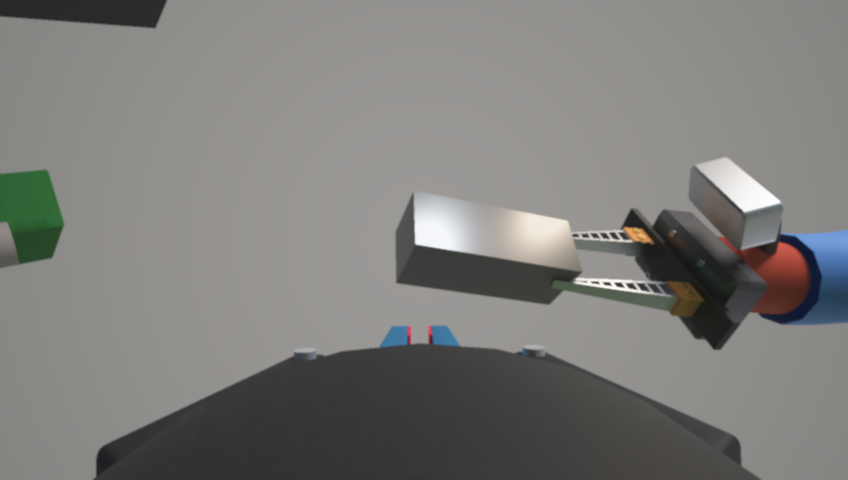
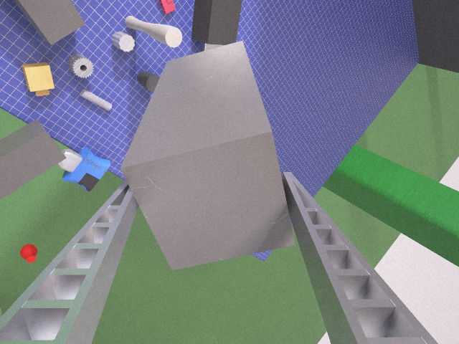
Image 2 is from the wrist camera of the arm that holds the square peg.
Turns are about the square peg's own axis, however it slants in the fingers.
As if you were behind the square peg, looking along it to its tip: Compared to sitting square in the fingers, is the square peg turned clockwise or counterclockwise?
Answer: Counterclockwise
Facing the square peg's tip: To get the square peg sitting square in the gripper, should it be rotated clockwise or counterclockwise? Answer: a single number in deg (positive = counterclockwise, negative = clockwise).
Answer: 17
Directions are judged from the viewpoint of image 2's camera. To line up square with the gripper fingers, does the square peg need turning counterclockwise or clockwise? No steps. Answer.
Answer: Clockwise
